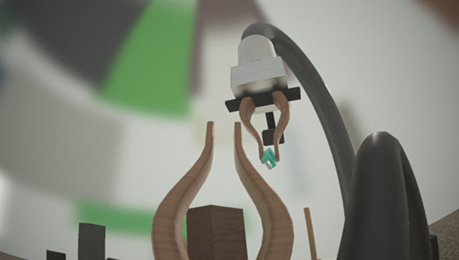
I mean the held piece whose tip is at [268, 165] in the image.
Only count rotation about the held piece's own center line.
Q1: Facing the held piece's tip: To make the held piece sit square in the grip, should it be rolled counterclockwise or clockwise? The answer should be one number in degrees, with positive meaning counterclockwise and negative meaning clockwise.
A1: -27

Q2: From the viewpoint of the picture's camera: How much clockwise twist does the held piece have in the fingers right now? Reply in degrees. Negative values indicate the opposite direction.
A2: -27

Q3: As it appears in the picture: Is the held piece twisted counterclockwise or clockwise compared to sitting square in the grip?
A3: Counterclockwise
